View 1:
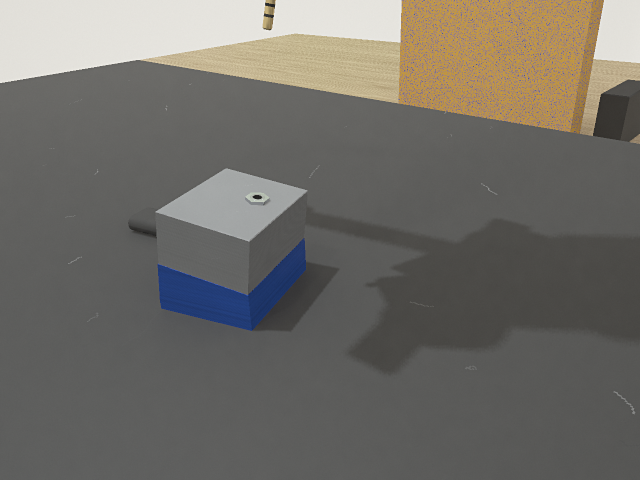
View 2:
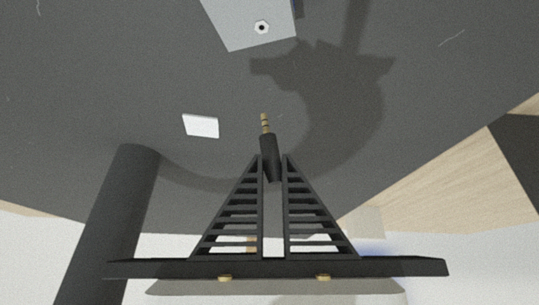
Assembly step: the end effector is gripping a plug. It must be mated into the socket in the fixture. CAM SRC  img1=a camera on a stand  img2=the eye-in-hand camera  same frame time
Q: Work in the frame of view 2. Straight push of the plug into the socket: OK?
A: No. Swing the plug's back end 8° left, pivoting on its tip. Shift the plug 1.3 mm left. Then slide it straight in.
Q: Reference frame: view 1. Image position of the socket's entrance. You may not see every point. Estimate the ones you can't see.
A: x=257, y=197
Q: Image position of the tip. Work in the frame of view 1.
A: x=267, y=29
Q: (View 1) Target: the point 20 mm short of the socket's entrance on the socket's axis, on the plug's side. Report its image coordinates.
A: x=259, y=151
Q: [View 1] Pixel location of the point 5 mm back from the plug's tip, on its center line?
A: x=268, y=14
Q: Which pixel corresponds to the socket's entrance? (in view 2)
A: x=261, y=27
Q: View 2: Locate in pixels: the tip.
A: x=263, y=113
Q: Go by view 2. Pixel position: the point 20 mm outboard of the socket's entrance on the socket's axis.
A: x=261, y=50
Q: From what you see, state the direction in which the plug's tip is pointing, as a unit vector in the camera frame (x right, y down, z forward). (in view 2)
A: [-0.15, -0.91, 0.38]
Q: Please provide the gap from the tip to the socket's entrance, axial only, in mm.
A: 65.5 mm
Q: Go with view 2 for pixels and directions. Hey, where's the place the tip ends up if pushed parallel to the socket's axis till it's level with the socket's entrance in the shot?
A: x=263, y=27
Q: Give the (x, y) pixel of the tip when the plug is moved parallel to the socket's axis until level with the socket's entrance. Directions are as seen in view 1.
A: x=259, y=196
